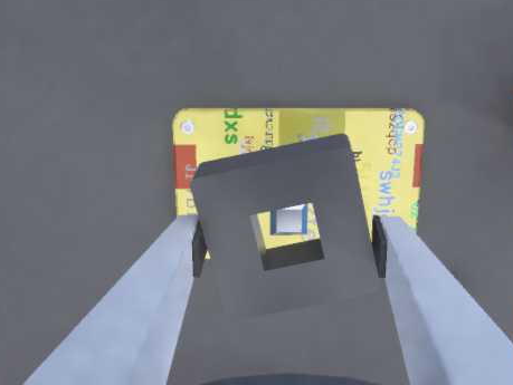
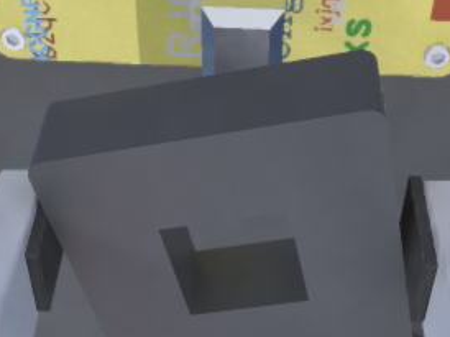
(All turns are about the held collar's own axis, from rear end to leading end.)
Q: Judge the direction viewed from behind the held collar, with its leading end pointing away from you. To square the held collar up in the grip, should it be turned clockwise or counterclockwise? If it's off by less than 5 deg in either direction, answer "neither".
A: clockwise
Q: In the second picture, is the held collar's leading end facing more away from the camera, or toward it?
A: away
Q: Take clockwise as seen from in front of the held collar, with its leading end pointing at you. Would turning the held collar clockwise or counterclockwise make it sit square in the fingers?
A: counterclockwise
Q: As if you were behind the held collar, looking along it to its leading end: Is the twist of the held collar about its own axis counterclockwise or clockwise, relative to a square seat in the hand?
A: counterclockwise
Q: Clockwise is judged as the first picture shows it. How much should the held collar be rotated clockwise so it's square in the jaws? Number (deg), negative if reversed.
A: 13
